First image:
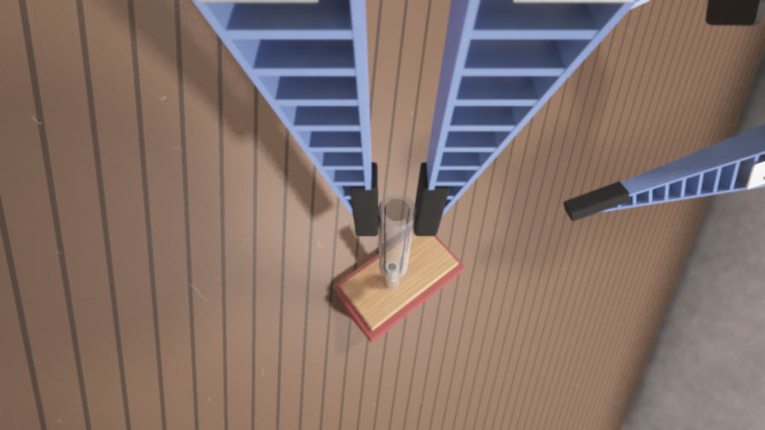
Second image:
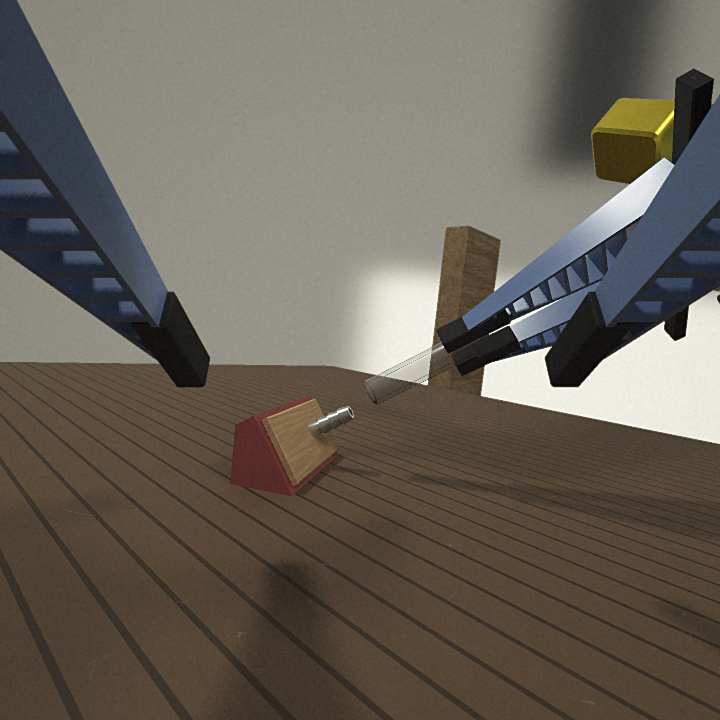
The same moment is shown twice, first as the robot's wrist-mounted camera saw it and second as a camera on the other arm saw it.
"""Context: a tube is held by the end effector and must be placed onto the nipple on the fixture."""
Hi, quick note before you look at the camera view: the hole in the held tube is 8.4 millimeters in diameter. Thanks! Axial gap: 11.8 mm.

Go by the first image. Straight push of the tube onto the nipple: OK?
No. Move the tube 4.8 mm away from the camera. Then slide it straight on.
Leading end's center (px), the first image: [392, 266]
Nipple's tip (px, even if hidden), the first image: [392, 266]
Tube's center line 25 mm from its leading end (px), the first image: [394, 242]
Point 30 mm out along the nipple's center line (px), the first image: [393, 238]
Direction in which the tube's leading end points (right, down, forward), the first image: [0.00, 0.49, 0.87]
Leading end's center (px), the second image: [370, 393]
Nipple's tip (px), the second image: [350, 412]
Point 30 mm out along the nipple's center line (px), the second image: [408, 384]
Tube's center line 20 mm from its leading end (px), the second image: [409, 373]
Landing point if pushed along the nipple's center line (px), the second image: [348, 403]
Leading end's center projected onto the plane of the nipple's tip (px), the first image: [392, 276]
